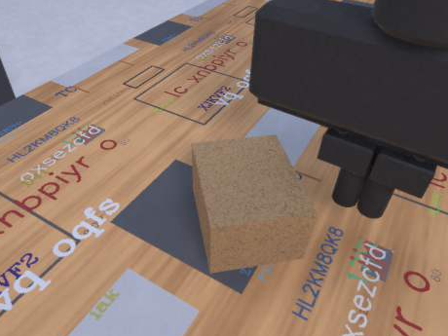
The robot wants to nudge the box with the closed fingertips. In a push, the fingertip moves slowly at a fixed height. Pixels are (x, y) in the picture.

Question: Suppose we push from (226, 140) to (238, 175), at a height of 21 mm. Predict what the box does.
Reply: It slides along with almost no turn.

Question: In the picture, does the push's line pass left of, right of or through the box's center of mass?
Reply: Through it

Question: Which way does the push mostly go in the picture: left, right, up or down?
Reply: down
